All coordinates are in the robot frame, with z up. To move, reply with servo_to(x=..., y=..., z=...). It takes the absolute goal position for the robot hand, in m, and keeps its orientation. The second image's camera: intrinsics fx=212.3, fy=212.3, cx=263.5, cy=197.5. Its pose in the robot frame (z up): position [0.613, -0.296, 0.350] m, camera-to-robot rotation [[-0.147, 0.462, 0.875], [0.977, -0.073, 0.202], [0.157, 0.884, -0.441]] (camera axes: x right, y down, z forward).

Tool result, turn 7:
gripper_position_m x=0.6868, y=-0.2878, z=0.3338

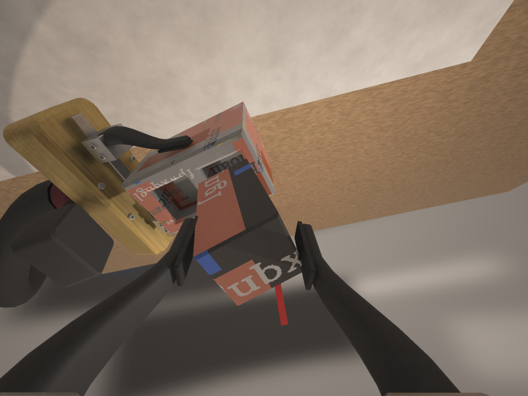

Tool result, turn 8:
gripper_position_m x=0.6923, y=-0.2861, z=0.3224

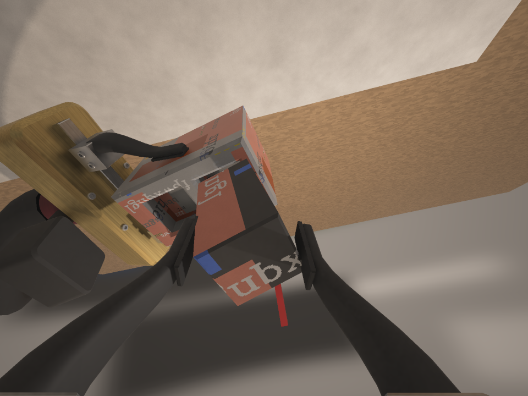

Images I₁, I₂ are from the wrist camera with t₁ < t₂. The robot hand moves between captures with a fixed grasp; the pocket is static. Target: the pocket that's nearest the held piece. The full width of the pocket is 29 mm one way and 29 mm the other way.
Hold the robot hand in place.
servo_to(x=0.6923, y=-0.2861, z=0.3224)
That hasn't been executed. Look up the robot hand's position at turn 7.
x=0.6868, y=-0.2878, z=0.3338
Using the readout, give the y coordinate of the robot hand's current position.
-0.2861 m
